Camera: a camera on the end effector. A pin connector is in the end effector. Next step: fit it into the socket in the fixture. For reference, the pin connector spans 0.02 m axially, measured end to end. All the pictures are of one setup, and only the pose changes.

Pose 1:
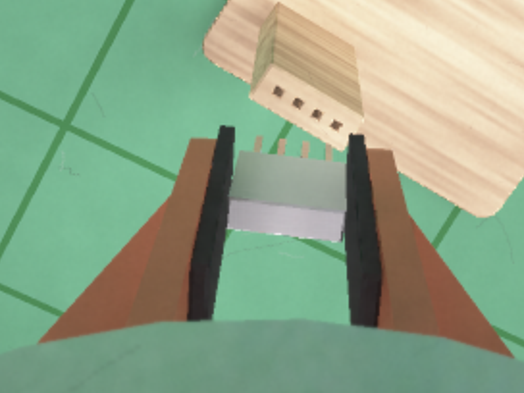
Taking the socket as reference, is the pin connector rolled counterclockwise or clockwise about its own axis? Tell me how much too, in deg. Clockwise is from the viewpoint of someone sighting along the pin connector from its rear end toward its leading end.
Counterclockwise, 26°
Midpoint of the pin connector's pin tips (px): (294,143)
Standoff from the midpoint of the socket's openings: 4.3 mm

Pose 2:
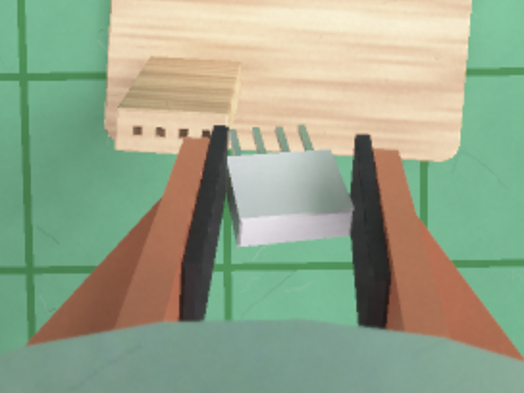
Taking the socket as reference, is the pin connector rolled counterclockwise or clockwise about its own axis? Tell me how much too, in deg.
0°
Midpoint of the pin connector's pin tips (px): (266,129)
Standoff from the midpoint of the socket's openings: 4.0 mm

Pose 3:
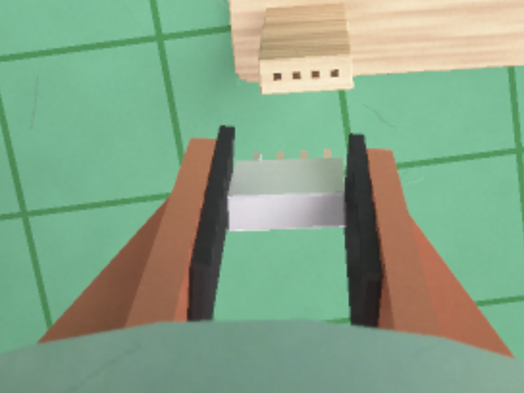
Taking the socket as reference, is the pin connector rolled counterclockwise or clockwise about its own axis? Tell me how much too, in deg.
Clockwise, 1°
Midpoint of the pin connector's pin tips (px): (292,154)
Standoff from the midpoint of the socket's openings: 29.2 mm

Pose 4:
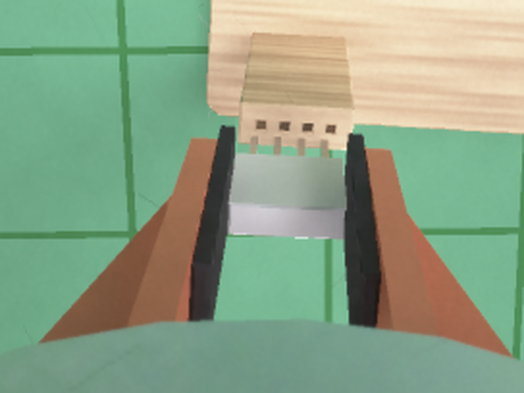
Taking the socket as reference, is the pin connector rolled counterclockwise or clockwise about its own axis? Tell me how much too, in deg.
0°
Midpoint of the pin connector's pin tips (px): (289,140)
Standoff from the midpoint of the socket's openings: 0.8 mm

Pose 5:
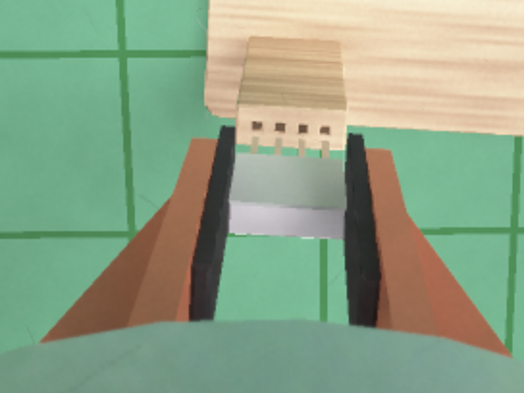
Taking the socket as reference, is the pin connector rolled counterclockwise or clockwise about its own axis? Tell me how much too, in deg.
0°
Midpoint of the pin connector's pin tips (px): (290,141)
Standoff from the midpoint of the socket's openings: 4.0 mm

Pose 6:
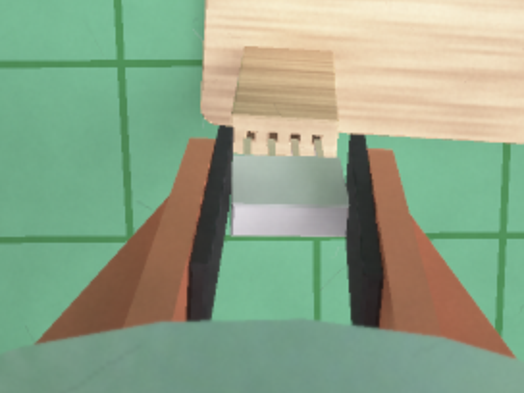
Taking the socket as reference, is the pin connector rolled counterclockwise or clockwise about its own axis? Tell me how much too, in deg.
0°
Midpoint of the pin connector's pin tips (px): (282,141)
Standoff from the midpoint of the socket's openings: 7.7 mm

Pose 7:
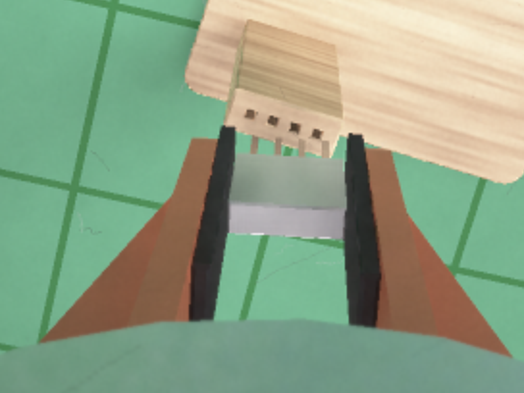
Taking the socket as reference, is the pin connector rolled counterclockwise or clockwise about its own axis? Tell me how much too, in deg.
Counterclockwise, 14°
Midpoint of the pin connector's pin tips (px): (290,141)
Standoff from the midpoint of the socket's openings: 0.8 mm
